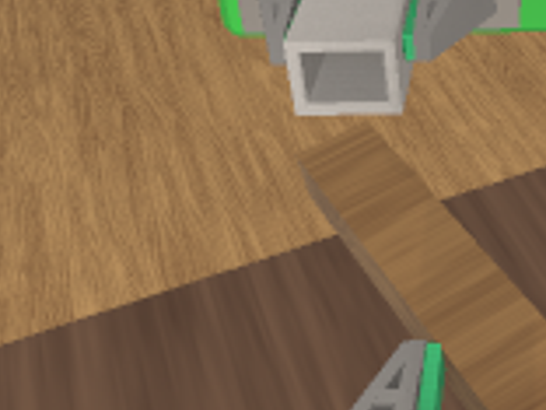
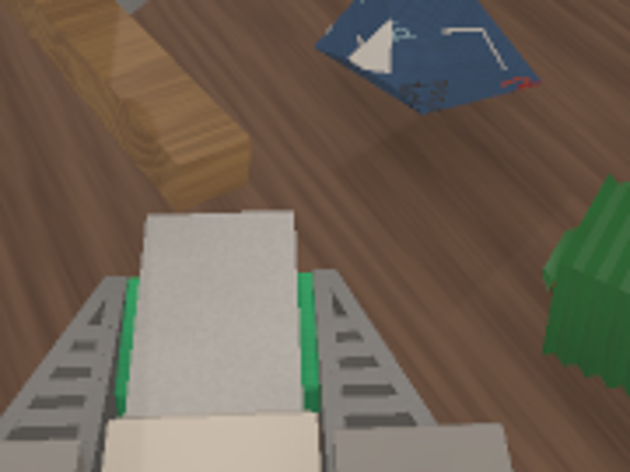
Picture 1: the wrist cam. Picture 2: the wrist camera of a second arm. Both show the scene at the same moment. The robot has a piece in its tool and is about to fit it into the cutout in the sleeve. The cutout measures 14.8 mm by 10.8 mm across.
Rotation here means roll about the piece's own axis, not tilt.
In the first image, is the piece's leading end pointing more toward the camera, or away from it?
Away
